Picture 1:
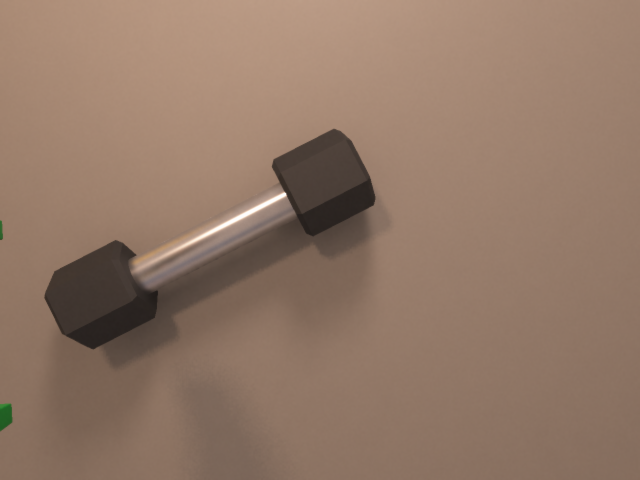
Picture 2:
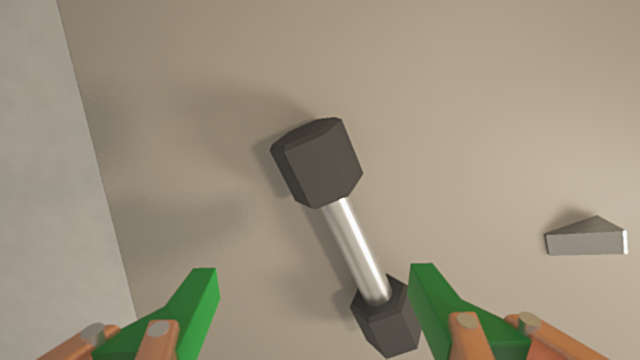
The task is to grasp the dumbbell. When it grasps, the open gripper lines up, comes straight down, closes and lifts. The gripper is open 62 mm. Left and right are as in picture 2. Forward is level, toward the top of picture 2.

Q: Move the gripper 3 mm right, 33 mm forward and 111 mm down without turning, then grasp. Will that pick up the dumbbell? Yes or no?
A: No
